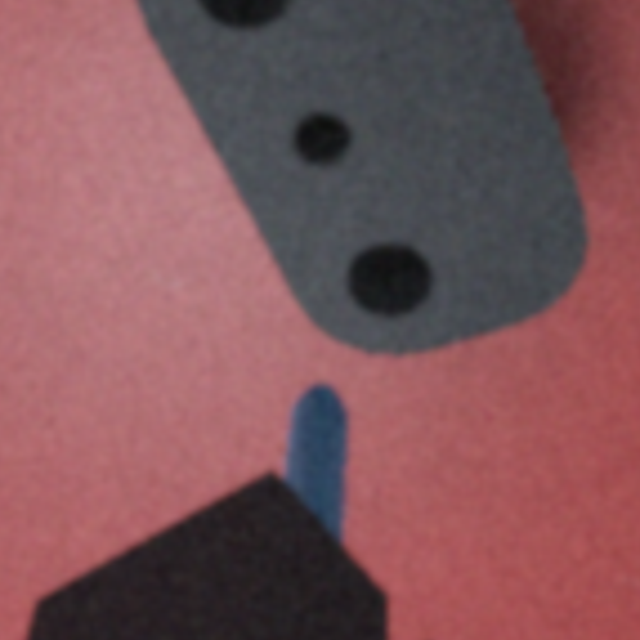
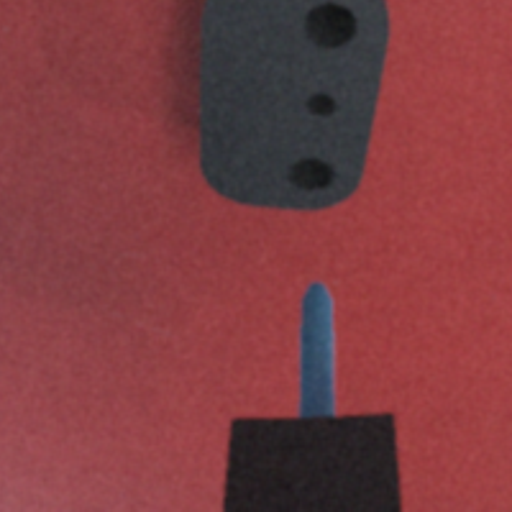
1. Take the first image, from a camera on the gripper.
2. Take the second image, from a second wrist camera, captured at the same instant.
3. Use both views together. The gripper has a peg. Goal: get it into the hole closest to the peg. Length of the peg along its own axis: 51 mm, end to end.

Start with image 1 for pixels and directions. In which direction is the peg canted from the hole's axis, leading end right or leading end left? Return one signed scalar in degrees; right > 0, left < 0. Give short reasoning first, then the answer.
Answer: Leading end at (321, 395)
10 mm back along its center line: (314, 483)
If it were straight, that would be at (316, 484)
The difference has a component of 1.7 px left
At about 15.27 px/mm, that's 1.7 / 15.27 = 0.1 mm
Its back end leans asin(0.1 / 10) = 1° that way, so its leading end points right
Answer: +1

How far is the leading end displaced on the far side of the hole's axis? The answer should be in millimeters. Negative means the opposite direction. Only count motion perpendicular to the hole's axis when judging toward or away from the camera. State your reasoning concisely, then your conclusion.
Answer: Image 1: leading end at (321, 395), hole at (322, 139)
Image 2: leading end at (316, 287), hole at (319, 106)
Let g be the gap along the axis, d the offset away from image 1's camera, and s the offset to the right in image 1
s ≈ 1.1 mm
In image 1 it looks 18.3 mm out along the axis: 0.41 g + 0.91 d - 0.01 s = 18.3
In image 2 it looks 25.0 mm out along the axis: 0.64 g - 0.66 d - 0.4 s = 25.0
Solving: g = 41.3 mm, d = 1.5 mm
Answer: +1.5

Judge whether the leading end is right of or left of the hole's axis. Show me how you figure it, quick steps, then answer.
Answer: Leading end at (321, 395), hole at (322, 139)
Gap along the axis ≈ 41.4 mm
Pushed straight in, it lands at (332, 152)
Its miss has a component of 11.2 px right
Scale that way ≈ 10.4 px/mm
Offset = 11.2 / 10.4 = 1.1 mm
Answer: Right
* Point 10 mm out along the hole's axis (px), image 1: (319, 183)
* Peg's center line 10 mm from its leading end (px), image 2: (316, 348)
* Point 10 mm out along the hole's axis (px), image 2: (319, 144)
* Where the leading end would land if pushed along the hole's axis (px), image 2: (318, 99)

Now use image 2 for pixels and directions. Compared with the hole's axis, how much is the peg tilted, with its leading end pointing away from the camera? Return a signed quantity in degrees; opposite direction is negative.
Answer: 0

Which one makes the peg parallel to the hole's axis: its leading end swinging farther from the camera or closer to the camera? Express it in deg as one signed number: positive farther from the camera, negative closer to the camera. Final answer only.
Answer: 0
